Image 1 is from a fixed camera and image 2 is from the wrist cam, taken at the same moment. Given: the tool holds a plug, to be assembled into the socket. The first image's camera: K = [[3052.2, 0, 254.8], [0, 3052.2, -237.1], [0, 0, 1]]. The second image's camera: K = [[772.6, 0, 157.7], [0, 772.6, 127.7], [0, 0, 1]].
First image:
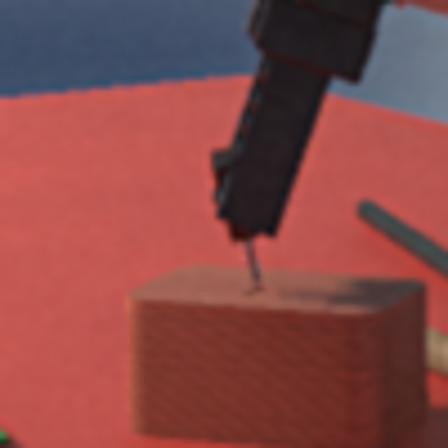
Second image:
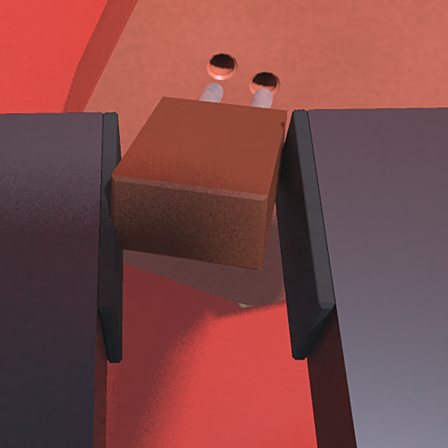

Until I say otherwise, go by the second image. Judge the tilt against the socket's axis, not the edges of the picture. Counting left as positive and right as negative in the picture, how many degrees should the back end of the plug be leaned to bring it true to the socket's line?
-9°
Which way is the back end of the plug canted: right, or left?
It's canted left.
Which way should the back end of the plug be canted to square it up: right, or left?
It should be canted right.
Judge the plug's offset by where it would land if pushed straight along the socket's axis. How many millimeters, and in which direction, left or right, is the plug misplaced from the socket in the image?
0.6 mm, left
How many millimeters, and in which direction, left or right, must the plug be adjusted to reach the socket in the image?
0.6 mm, right
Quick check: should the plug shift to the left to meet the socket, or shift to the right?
It should shift to the right.
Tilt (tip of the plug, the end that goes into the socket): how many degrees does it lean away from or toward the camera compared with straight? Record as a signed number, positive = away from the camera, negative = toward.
14°
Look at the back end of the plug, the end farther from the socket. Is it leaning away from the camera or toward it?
Toward it
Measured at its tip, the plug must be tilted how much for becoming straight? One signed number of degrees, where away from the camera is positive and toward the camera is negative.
-14°
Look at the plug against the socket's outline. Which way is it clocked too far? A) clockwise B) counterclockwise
B
